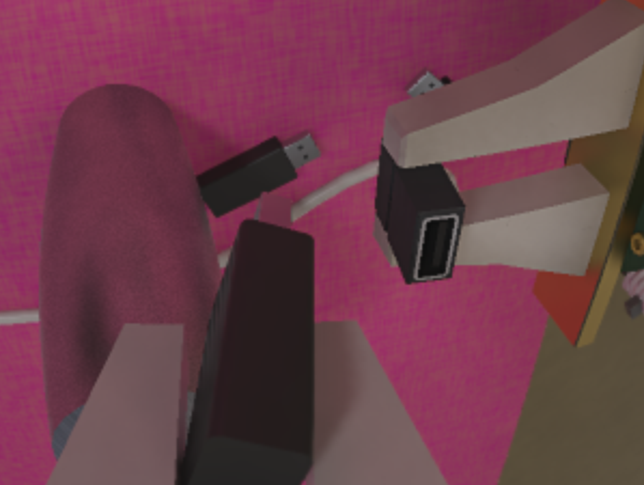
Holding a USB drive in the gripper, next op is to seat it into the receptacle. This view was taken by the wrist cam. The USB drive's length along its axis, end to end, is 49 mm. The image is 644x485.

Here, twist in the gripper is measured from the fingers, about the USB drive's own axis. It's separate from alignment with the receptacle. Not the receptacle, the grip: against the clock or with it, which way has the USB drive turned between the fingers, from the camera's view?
with

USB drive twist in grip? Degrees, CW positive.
+16°

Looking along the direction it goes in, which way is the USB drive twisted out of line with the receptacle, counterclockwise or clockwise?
It's twisted 16° clockwise out of line.

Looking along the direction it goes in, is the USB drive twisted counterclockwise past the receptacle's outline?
No.

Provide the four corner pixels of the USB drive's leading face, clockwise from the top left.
[262, 190], [293, 198], [269, 263], [240, 255]

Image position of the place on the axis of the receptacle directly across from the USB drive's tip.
[440, 257]

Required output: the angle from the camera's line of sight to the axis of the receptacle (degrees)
46°

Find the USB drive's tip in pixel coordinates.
[266, 227]

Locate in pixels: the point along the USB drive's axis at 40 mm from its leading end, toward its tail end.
[244, 434]

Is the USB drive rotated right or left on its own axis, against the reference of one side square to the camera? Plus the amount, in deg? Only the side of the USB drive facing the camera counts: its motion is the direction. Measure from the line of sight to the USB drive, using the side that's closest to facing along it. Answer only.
right, 11°

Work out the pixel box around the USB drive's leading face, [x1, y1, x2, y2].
[240, 190, 293, 263]

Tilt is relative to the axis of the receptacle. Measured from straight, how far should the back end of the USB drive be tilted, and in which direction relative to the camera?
10°, away from the camera

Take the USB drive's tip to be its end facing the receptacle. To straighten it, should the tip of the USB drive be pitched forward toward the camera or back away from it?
The tip should be pitched forward toward the camera.

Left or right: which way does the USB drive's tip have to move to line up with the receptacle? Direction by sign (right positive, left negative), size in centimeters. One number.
2.35

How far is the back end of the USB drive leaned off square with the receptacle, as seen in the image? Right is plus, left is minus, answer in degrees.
-8°

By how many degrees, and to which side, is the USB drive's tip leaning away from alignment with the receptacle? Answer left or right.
8 degrees, right

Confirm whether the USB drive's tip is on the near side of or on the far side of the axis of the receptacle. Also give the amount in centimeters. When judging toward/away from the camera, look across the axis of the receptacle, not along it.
near side, 1.81 cm

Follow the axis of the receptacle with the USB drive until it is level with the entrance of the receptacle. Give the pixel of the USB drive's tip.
[264, 218]
